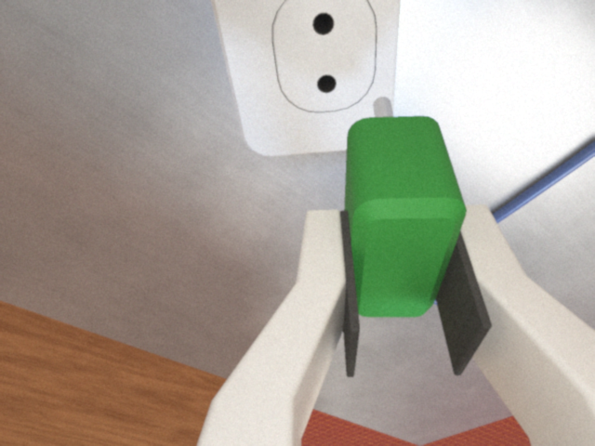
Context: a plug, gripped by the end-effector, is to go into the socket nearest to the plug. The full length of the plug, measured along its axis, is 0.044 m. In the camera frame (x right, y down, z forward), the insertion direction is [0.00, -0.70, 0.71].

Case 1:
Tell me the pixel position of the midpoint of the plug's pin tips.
(378, 135)

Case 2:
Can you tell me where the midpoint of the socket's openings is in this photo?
(325, 55)

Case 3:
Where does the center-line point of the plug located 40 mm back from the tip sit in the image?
(397, 258)

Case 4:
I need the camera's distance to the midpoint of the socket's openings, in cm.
14.1 cm

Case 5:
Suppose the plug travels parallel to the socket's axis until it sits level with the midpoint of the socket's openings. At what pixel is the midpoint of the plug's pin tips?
(362, 73)

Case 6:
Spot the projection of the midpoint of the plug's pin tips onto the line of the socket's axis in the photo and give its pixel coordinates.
(332, 115)

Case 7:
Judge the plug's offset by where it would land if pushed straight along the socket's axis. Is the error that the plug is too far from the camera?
Yes

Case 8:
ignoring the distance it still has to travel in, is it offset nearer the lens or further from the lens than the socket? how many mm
further from the lens, 8.7 mm

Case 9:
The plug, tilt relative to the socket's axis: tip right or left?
right

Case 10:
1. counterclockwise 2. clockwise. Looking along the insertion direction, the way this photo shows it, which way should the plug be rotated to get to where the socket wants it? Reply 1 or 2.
1

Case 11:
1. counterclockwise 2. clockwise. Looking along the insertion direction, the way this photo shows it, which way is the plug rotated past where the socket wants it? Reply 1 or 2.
2

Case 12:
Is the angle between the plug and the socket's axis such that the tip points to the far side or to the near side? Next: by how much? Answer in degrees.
near side, 4°

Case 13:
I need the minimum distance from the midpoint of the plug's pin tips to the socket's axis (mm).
13.6 mm

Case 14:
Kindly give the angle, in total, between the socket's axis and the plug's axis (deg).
5°
